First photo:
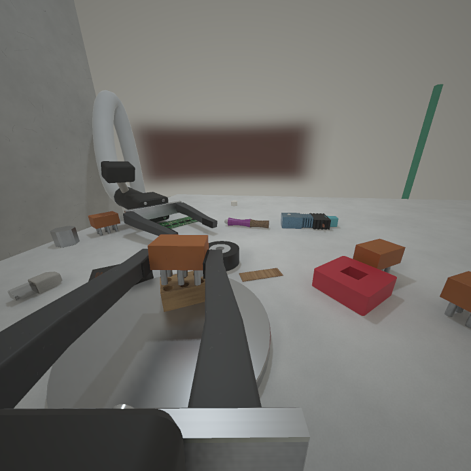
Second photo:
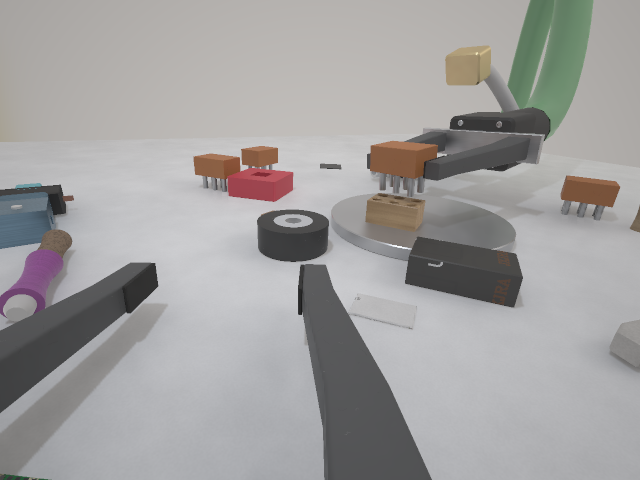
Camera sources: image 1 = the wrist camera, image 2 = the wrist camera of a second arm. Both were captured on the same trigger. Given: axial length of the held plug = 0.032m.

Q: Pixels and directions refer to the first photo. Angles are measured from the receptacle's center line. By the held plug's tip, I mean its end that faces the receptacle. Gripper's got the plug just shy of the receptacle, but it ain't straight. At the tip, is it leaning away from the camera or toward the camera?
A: Toward

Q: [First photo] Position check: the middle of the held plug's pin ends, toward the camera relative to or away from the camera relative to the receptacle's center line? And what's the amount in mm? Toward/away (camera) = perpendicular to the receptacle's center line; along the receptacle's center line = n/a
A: Toward, 7.3 mm

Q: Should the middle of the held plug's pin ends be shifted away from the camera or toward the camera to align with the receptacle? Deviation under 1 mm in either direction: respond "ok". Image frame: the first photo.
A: Away

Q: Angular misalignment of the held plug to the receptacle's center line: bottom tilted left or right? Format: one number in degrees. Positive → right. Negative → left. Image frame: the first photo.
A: -3

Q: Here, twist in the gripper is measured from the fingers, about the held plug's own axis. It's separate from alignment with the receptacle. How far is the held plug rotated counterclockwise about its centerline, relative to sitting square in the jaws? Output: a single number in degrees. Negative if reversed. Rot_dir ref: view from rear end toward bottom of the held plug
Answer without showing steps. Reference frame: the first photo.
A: 0

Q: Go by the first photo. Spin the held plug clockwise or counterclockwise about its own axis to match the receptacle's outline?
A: Counterclockwise

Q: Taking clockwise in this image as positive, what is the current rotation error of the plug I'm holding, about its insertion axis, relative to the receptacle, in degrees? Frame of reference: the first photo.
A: +20°
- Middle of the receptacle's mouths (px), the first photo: [183, 280]
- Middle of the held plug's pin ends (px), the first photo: [183, 279]
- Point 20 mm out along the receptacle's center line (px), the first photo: [180, 258]
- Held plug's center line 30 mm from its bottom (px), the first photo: [180, 242]
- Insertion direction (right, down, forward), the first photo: [0.02, 0.93, 0.37]
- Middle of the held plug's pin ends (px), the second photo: [401, 190]
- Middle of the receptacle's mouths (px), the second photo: [396, 199]
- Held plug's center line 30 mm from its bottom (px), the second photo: [403, 148]
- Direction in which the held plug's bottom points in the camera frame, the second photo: [0.04, 0.91, 0.41]
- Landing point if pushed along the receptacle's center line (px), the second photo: [400, 197]
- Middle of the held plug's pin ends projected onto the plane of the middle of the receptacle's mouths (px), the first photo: [183, 285]
